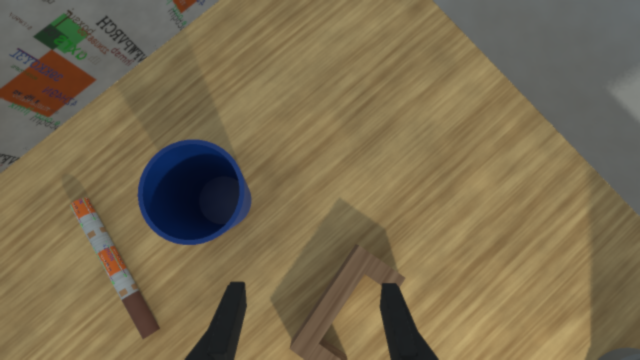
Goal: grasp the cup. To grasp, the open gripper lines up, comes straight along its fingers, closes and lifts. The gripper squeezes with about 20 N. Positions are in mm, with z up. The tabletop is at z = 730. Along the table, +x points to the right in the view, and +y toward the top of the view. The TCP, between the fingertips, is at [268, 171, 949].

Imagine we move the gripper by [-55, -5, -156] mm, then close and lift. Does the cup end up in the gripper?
No.

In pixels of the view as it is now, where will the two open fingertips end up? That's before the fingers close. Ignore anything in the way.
[211, 266] and [277, 266]

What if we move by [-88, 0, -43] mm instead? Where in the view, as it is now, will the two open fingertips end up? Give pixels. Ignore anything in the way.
[83, 279] and [189, 279]

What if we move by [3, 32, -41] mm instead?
[268, 214] and [371, 215]

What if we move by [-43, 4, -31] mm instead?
[164, 274] and [276, 275]

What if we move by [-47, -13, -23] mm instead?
[147, 315] and [265, 316]
